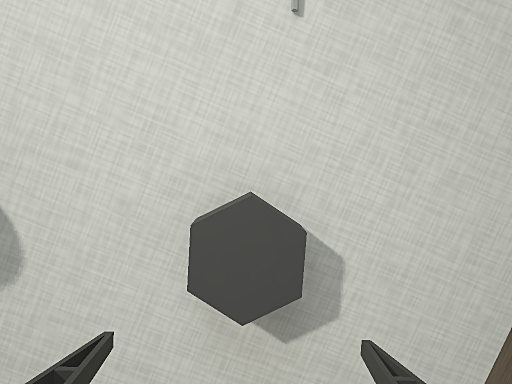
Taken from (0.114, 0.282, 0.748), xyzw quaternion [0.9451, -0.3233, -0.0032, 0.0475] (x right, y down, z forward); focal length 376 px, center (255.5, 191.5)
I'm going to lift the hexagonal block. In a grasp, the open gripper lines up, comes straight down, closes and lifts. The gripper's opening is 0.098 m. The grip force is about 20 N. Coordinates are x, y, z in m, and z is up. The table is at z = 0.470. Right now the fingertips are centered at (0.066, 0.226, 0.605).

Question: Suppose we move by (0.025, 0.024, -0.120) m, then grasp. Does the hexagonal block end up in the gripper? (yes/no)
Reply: no
